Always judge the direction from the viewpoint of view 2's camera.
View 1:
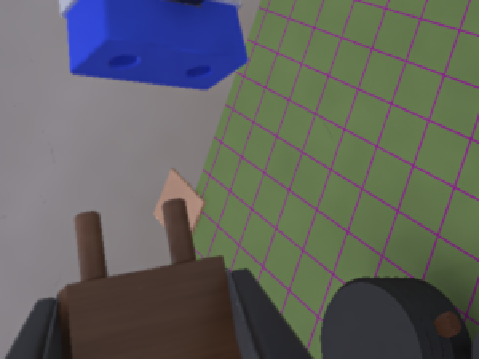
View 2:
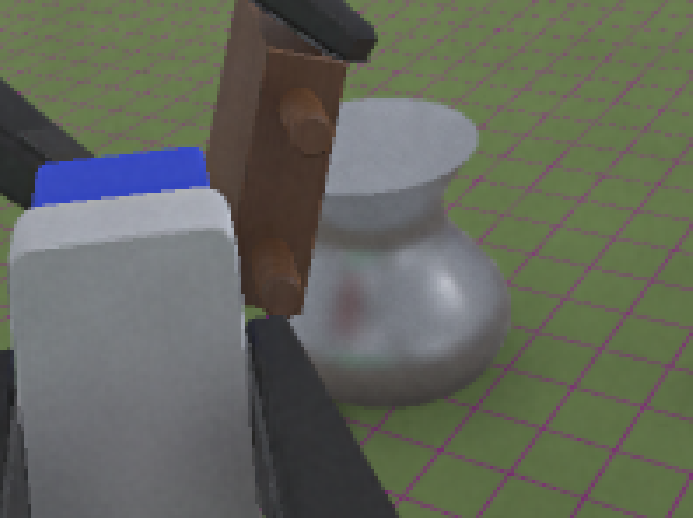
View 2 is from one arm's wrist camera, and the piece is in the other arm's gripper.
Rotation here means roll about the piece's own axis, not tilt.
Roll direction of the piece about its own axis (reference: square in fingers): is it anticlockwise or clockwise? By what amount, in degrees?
17 deg anticlockwise
